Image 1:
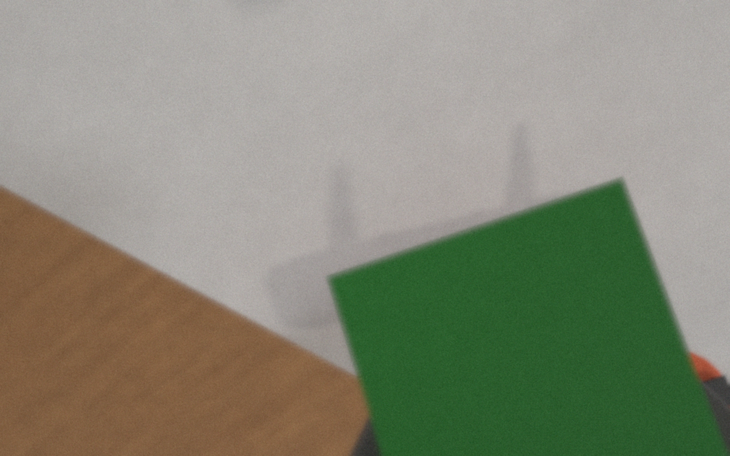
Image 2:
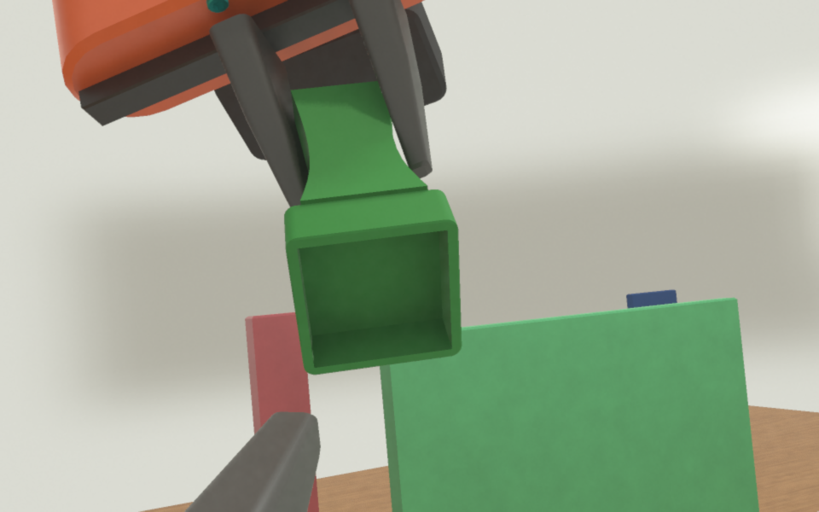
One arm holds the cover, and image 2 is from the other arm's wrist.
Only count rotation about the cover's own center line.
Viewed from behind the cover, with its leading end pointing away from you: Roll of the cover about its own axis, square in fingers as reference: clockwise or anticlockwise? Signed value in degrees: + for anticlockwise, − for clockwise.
+18
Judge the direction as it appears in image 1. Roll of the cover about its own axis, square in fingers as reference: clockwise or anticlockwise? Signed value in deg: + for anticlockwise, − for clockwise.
+18
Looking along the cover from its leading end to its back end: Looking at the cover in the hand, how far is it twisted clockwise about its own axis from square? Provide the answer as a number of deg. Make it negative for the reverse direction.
+18
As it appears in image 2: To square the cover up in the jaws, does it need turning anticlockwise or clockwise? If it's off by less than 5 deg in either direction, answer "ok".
Anticlockwise
